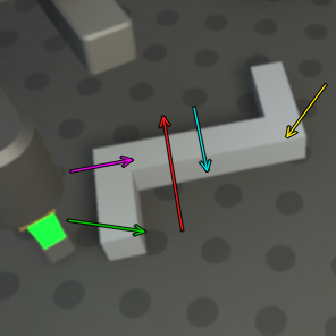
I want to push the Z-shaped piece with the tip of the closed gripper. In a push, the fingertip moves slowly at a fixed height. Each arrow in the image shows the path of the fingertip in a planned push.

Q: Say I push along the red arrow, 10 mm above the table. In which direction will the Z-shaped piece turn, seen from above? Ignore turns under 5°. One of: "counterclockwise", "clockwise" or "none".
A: clockwise

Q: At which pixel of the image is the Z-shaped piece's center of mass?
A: [202, 153]

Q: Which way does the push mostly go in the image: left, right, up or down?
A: up
